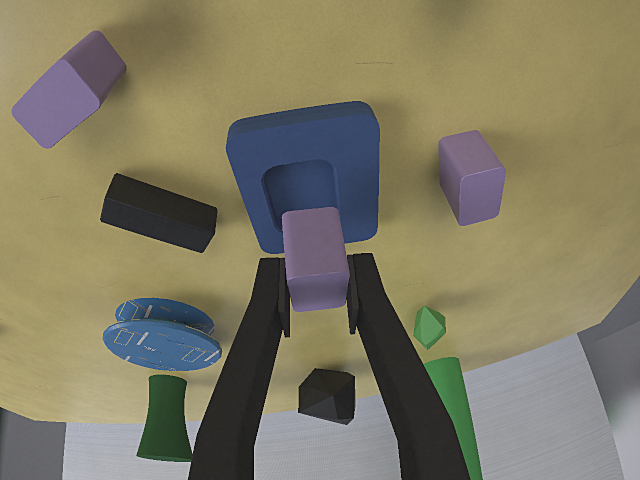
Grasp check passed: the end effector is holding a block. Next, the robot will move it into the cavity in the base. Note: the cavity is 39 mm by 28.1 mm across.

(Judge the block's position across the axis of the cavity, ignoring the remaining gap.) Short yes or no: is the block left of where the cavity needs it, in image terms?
No
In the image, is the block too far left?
No
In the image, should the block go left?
Yes
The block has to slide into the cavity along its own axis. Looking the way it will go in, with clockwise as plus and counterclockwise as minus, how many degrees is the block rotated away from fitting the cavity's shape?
+4°
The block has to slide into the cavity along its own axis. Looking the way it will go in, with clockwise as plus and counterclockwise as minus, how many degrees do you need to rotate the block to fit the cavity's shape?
-4°
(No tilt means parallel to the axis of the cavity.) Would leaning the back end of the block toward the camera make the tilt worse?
No
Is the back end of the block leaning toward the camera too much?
No
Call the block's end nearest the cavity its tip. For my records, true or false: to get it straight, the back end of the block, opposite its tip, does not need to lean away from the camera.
True
